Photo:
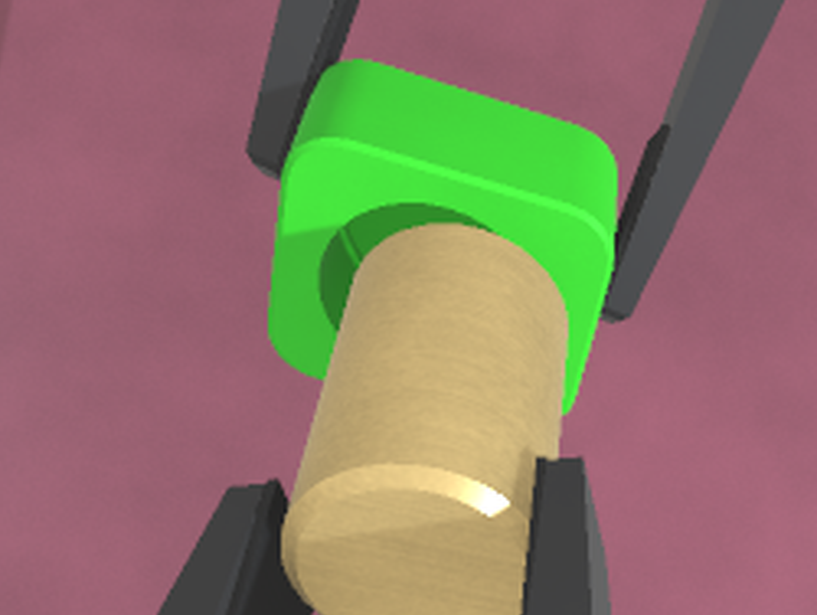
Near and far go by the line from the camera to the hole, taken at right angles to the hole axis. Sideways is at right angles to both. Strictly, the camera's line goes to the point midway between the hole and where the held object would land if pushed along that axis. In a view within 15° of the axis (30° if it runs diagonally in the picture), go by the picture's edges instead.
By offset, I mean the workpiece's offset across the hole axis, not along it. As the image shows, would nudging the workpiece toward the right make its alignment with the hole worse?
Yes

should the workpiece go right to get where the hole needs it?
no

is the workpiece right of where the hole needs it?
yes
